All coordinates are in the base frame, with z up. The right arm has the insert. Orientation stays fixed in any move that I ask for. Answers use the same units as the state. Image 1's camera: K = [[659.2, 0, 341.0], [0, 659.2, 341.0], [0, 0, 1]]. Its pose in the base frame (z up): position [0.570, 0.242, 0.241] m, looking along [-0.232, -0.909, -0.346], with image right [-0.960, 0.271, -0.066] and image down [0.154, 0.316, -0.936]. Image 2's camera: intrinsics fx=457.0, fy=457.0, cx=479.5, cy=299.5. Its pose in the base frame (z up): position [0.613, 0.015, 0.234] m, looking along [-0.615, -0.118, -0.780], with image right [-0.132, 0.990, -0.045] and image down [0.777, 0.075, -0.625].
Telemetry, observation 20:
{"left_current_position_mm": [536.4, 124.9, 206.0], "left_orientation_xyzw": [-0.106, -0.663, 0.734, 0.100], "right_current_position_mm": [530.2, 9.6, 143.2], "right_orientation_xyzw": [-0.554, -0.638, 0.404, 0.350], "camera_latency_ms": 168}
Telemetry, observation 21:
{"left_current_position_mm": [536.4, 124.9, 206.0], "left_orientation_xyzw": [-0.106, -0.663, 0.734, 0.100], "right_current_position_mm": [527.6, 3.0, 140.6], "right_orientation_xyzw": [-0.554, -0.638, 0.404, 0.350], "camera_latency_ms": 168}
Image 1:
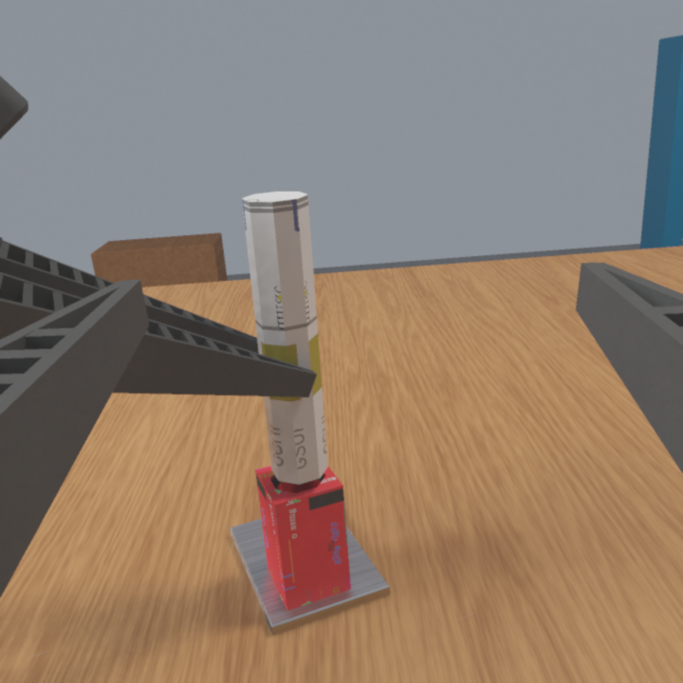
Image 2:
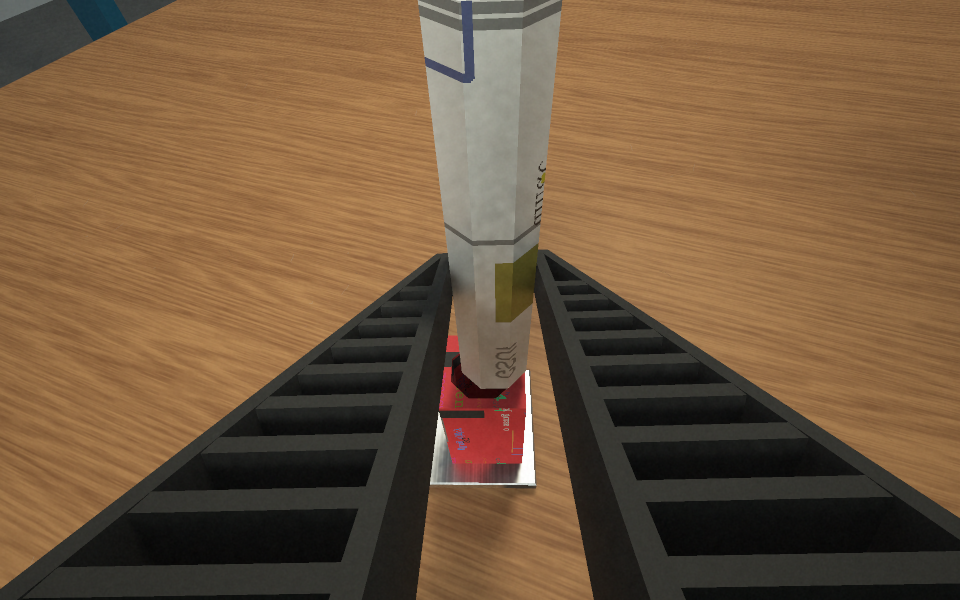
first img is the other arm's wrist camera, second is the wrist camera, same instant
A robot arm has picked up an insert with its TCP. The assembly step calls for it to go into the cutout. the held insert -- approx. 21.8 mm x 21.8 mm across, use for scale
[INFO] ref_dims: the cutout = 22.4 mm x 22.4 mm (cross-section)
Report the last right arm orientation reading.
[-0.554, -0.638, 0.404, 0.350]
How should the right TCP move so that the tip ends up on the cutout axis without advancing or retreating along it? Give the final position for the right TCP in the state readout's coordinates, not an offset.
[528.1, -1.0, 140.6]
